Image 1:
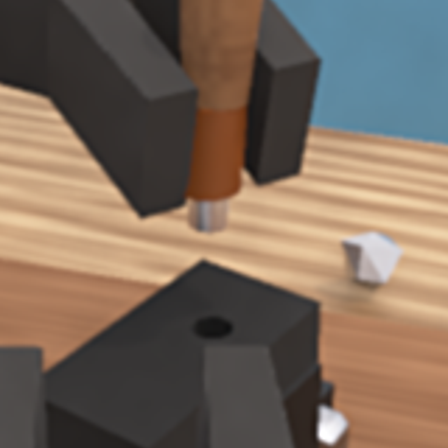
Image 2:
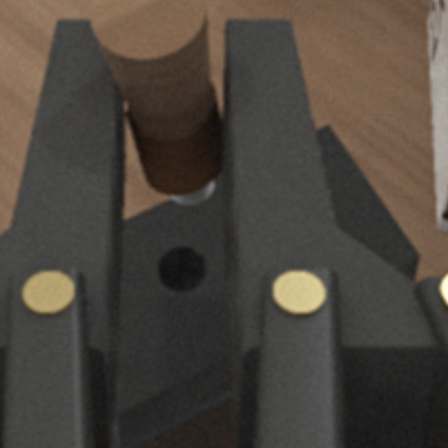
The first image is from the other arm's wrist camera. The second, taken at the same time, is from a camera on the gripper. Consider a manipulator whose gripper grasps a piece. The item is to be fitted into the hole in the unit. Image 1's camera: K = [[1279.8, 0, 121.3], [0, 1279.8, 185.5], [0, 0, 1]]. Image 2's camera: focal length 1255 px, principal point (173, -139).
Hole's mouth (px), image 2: (181, 268)

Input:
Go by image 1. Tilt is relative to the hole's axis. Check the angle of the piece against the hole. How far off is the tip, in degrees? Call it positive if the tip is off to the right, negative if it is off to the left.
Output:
-3°

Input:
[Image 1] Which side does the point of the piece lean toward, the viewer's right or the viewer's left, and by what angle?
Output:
The viewer's left, 3°
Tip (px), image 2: (190, 183)
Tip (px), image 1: (207, 225)
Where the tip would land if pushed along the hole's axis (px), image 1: (208, 334)
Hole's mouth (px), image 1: (212, 326)
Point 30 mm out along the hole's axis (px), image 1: (211, 164)
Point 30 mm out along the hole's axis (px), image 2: (176, 156)
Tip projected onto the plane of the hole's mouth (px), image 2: (193, 257)
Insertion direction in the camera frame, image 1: [0.04, 0.88, 0.46]
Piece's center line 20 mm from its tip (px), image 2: (171, 106)

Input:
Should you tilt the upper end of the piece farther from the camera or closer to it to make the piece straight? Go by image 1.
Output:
closer

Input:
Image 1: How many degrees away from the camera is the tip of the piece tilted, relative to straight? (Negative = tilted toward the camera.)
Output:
-5°
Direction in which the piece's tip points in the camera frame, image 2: [0.12, 0.65, 0.75]
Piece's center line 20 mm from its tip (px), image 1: (214, 103)

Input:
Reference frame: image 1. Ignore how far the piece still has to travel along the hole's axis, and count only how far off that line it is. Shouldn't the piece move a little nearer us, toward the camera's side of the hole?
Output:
No

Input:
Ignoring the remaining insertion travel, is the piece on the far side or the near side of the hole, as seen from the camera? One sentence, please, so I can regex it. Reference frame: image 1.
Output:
It is on the near side.
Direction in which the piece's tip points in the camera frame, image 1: [-0.03, 0.92, 0.38]

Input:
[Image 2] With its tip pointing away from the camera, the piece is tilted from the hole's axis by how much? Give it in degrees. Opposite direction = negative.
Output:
3
